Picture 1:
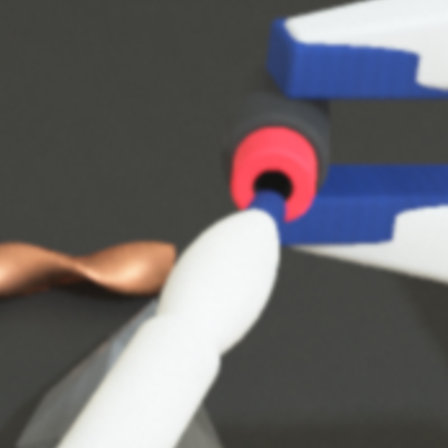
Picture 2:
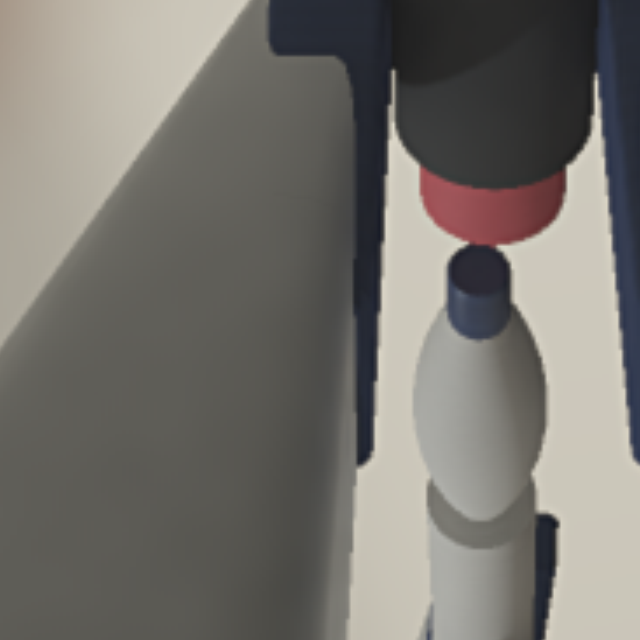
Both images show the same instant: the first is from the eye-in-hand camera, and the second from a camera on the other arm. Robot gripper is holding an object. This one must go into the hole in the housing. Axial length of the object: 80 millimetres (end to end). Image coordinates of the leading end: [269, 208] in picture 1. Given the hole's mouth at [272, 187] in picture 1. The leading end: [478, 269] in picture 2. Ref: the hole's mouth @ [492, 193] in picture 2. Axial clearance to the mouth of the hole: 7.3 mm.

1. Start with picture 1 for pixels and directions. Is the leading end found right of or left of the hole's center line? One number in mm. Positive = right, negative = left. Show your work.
Leading end at [269, 208], hole at [272, 187]
Gap along the axis ≈ 7.3 mm
Pushed straight in, it lands at [271, 180]
Its miss has a component of 2.2 px left
Scale that way ≈ 9.27 px/mm
Offset = 2.2 / 9.27 = 0.2 mm
Answer: -0.2

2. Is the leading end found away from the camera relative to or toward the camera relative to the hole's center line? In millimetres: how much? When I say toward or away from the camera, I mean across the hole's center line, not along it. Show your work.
Picture 1: leading end at [269, 208], hole at [272, 187]
Picture 2: leading end at [478, 269], hole at [492, 193]
Let g be the gap along the axis, d the offset away from picture 1's camera, and s the offset to the right in picture 1
s ≈ -0.2 mm
In picture 1 it looks 2.2 mm out along the axis: 0.41 g + 0.91 d = 2.2
In picture 2 it looks 4.7 mm out along the axis: 0.67 g + 0.01 d + 0.74 s = 4.7
Solving: g = 7.2 mm, d = -0.8 mm
Answer: Toward, 0.8 mm

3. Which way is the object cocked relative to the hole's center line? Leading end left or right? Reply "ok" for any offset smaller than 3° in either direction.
Right

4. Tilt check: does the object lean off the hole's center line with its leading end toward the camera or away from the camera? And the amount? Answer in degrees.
0°
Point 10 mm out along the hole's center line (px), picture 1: [269, 226]
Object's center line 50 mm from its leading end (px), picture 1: [121, 439]
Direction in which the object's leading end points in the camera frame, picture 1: [0.37, -0.41, 0.83]
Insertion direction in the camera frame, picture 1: [0.17, -0.44, 0.89]
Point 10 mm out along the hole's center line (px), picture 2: [491, 300]
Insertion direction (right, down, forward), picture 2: [0.00, -0.80, -0.60]
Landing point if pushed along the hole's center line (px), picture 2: [478, 190]
